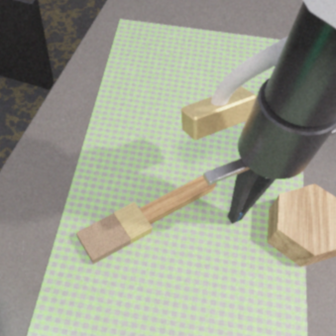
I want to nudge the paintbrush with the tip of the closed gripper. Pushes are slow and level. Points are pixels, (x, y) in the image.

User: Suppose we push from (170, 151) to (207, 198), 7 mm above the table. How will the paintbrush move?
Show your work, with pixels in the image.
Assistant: In the image, it goes mostly down.
The center of mass is at (142, 217).
The push's line passes right of the center of mass.
Pushing down, right of the center of mass, turns it clockwise.
Answer: It slides, and turns clockwise by about 15° (seen from above).
